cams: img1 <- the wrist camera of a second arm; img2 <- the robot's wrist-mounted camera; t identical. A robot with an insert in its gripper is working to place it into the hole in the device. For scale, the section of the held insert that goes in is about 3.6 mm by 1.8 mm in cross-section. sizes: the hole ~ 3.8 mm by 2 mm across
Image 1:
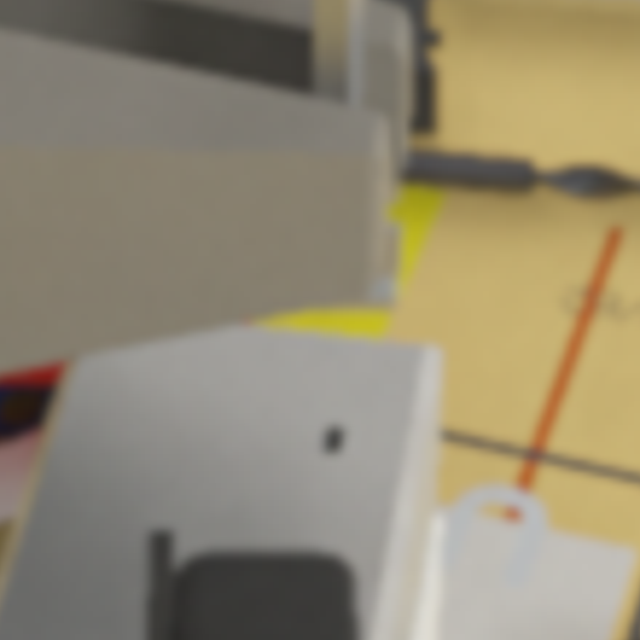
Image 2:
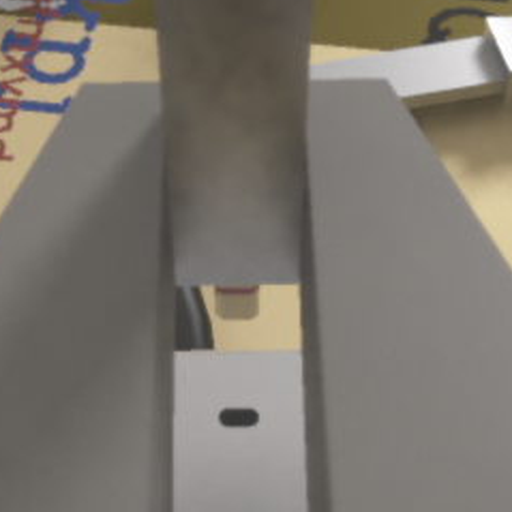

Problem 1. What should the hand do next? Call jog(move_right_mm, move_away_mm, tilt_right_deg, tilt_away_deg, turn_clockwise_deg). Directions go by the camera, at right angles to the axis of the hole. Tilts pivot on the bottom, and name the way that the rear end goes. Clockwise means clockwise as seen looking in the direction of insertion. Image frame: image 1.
jog(0.0, 0.0, 0, 0, 0)
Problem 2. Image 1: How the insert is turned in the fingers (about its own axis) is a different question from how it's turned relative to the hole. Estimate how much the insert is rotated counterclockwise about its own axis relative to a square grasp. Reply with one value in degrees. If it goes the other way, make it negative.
0
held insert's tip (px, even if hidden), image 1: [335, 286]
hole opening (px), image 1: [332, 440]
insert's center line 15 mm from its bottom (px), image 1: [337, 146]
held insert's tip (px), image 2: [237, 311]
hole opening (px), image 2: [238, 417]
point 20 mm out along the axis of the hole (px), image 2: [237, 294]
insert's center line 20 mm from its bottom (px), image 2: [235, 150]
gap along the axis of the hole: 18 mm
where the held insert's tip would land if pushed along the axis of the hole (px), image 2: [238, 417]
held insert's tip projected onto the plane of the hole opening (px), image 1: [332, 440]
